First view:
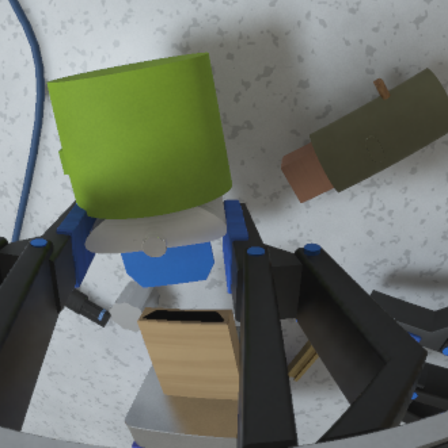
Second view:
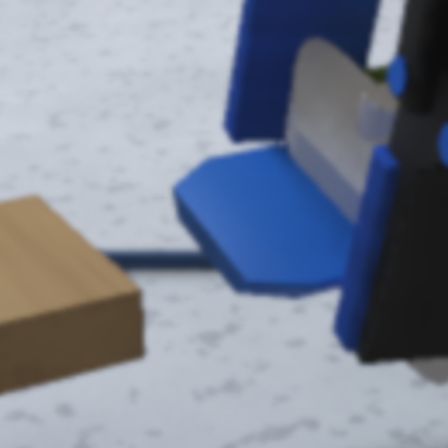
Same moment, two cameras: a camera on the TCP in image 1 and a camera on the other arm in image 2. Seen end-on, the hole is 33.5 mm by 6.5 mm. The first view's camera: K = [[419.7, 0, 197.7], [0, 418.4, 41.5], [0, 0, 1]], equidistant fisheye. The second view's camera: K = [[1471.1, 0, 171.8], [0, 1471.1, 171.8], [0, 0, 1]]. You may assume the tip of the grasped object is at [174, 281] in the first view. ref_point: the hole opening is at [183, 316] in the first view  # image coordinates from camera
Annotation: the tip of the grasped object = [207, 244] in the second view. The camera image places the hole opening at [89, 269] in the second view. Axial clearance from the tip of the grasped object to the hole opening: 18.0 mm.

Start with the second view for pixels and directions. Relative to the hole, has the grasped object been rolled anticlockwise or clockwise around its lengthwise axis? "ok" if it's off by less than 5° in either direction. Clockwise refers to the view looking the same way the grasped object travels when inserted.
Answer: anticlockwise
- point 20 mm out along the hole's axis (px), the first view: [173, 277]
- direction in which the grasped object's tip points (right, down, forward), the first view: [0.18, 0.98, 0.04]
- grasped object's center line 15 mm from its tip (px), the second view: [299, 223]
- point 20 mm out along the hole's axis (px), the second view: [219, 240]
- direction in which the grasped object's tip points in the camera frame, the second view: [-0.90, 0.18, -0.39]
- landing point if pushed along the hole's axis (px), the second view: [89, 271]
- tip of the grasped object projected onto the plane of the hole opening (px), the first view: [184, 315]
